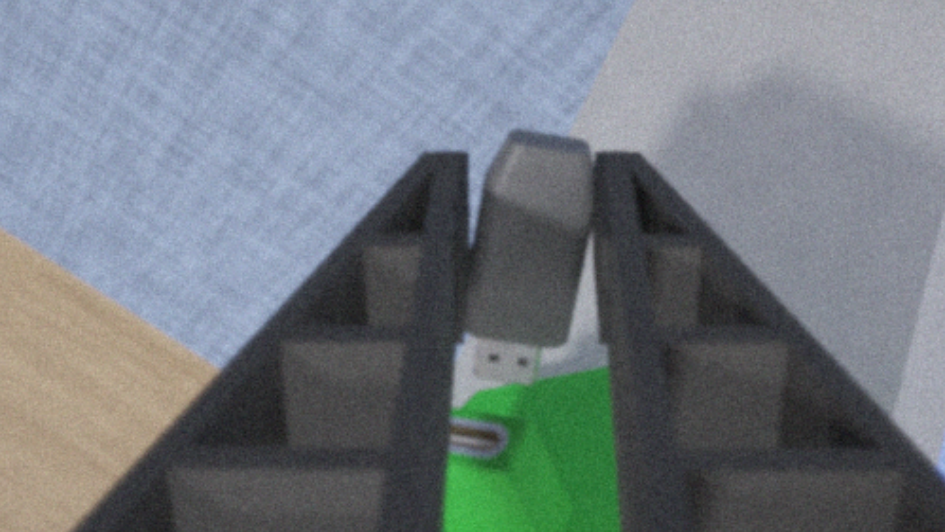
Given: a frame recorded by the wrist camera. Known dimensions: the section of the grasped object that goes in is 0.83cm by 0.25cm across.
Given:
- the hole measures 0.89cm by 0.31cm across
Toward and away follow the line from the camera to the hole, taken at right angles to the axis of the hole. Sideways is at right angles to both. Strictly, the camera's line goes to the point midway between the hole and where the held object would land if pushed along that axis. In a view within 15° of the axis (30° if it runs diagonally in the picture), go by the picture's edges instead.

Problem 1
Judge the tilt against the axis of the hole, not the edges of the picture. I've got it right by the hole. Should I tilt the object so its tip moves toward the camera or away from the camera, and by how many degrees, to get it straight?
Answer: Tip away from the camera, 12°

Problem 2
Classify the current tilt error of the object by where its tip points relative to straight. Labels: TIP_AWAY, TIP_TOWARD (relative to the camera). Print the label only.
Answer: TIP_TOWARD

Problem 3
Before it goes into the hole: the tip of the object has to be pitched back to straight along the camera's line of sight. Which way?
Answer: Away from the lens

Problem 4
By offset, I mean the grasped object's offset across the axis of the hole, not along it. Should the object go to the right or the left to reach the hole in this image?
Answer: The left

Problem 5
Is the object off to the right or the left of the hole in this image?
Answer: The right

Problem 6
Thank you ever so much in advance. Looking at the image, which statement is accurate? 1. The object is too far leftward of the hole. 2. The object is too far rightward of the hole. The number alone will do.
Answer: 2

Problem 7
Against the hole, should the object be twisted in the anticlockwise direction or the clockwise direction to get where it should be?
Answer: clockwise

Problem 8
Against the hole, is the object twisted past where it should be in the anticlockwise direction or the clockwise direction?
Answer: anticlockwise

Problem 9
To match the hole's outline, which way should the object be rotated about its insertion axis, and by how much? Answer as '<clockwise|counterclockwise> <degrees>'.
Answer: clockwise 24

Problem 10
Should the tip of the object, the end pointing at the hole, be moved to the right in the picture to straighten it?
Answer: Yes

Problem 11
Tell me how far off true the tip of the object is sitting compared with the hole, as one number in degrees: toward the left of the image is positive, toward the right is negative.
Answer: 31°

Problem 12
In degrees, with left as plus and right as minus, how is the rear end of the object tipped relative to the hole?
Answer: -31°

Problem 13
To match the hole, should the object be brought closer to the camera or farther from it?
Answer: Closer

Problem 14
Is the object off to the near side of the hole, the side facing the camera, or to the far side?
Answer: far
